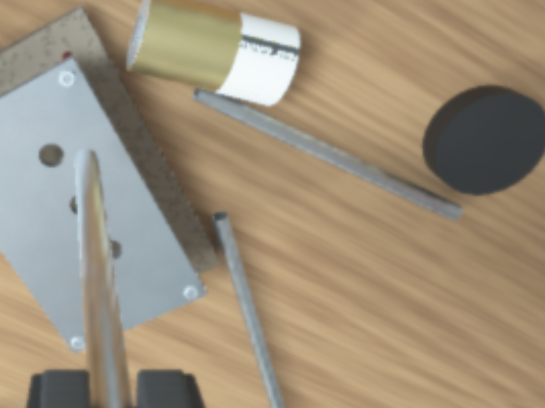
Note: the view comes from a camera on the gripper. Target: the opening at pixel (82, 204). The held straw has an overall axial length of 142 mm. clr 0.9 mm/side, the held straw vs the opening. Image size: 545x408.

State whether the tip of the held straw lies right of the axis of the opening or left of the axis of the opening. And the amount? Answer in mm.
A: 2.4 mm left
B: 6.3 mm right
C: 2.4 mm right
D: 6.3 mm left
C
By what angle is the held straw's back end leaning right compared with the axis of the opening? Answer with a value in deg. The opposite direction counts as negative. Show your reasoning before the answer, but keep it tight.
Tip at (86, 160)
50 mm back along its center line: (93, 231)
If it were straight, that would be at (90, 231)
The difference has a component of 3.2 px right
At about 3.61 px/mm, that's 3.2 / 3.61 = 0.9 mm
Its back end leans asin(0.9 / 50) = 1° that way, so its tip points left
Answer: 1
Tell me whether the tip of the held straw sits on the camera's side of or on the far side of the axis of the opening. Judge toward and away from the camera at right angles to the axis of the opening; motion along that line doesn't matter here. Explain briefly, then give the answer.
Tip at (86, 160), opening at (82, 204)
Gap along the axis ≈ 28.9 mm
Pushed straight in, it lands at (85, 130)
Its miss has a component of 73.8 px towards the camera
Scale that way ≈ 2.29 px/mm
Offset = 73.8 / 2.29 = 32.2 mm
Answer: camera's side
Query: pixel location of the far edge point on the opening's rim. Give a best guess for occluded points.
(82, 215)
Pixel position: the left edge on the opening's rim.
(69, 205)
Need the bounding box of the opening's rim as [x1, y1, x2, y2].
[69, 193, 94, 215]
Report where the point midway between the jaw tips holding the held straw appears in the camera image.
(112, 399)
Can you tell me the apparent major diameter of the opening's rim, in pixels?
25 px
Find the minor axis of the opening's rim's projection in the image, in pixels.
22 px
